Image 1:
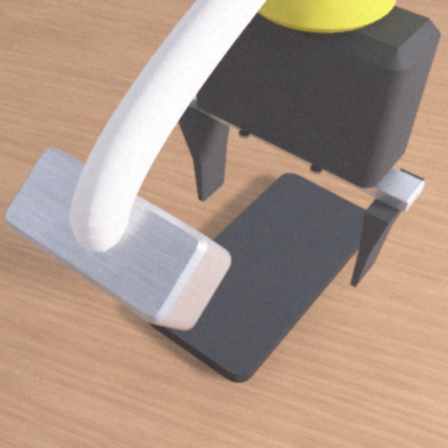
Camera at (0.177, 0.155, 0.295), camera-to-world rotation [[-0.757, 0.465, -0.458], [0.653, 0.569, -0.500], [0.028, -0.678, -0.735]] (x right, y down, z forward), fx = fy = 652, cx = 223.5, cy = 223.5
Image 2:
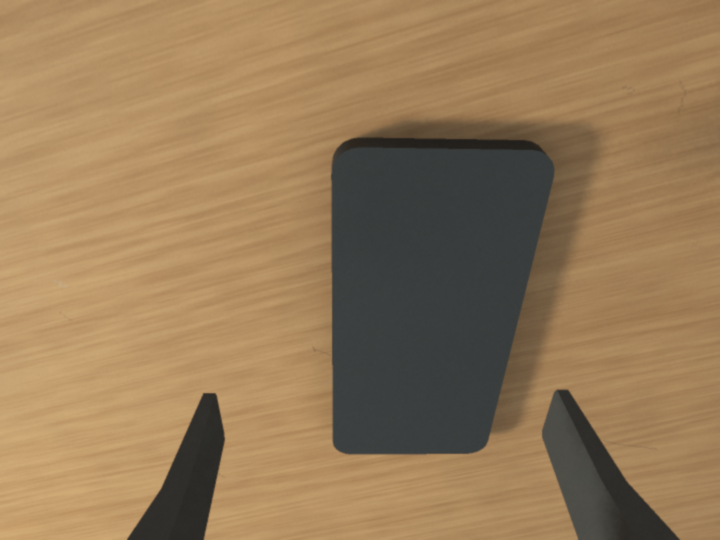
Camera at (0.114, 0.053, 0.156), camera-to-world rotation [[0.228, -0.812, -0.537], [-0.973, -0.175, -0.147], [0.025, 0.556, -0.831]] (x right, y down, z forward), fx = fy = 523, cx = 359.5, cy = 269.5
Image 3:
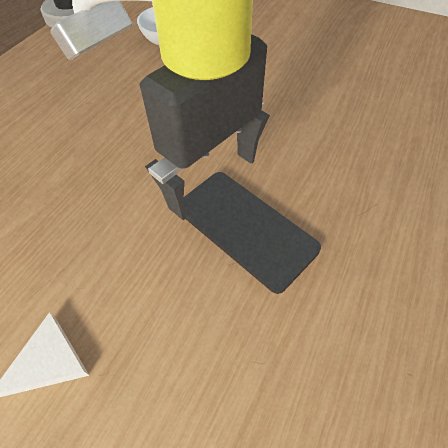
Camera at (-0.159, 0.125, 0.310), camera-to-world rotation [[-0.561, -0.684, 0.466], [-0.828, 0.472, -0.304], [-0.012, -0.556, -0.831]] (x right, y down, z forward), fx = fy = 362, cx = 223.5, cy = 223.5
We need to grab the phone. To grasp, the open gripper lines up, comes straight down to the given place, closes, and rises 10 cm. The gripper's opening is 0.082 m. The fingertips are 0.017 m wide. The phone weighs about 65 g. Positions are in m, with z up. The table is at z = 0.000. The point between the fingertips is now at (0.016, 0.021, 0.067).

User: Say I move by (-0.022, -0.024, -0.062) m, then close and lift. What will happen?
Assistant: It's held firmly, and lifts cleanly.

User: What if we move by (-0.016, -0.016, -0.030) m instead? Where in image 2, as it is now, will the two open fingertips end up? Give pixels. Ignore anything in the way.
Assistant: (285, 381) and (541, 378)

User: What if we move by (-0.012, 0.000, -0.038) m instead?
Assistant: (241, 344) and (494, 342)
